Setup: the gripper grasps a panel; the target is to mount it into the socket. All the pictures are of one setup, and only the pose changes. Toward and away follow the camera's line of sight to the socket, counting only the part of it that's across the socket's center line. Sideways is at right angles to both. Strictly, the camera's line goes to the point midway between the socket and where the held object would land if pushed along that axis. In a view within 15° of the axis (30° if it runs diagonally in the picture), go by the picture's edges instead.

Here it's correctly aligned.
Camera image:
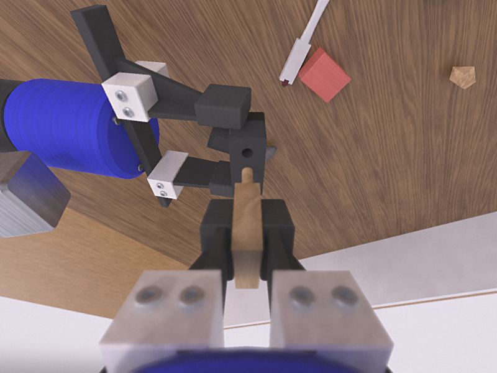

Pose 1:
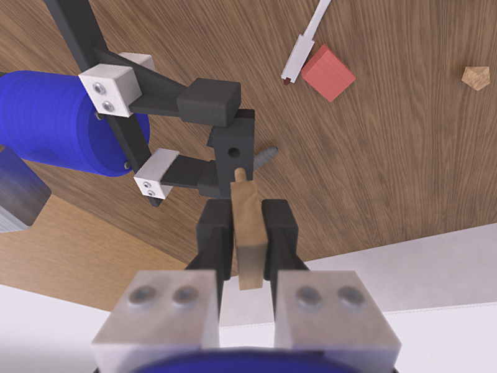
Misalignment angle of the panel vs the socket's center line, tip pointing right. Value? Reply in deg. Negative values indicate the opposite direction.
-9
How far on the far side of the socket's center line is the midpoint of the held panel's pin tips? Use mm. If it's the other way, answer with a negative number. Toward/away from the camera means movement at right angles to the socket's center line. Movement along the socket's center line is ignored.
5.8
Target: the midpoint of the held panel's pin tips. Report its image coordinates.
(240, 189)
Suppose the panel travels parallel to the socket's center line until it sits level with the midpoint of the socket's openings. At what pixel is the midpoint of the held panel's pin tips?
(241, 179)

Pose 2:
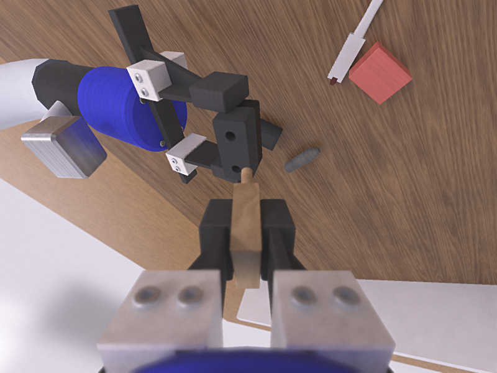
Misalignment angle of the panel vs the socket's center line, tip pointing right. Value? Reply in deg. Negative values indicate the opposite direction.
-17
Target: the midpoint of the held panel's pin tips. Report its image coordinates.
(247, 187)
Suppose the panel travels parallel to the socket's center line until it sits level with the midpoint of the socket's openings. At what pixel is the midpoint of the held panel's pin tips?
(259, 162)

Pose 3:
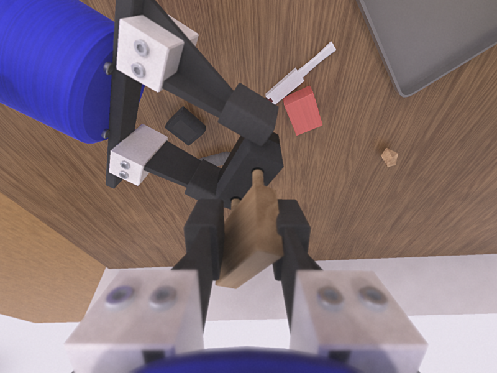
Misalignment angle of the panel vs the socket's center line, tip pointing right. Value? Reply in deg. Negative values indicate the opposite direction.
0
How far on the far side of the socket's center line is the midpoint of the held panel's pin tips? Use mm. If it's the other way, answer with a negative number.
0.3
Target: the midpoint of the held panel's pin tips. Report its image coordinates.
(246, 187)
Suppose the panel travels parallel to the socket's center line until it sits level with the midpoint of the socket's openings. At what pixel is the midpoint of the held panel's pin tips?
(246, 187)
